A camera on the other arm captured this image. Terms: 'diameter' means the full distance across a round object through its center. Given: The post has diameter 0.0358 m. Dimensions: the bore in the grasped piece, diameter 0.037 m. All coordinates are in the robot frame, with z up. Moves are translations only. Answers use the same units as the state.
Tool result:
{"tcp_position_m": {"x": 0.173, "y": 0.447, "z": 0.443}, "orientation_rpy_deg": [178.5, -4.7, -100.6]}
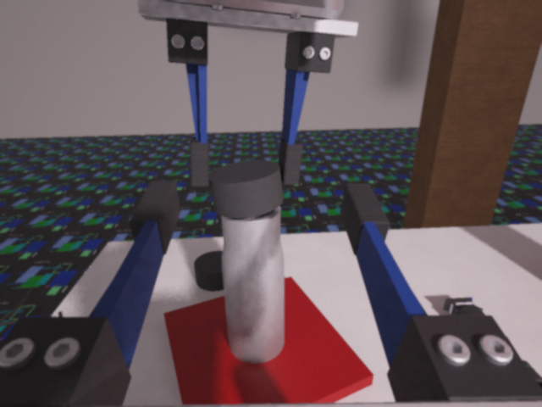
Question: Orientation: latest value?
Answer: [178.5, -4.7, -100.6]
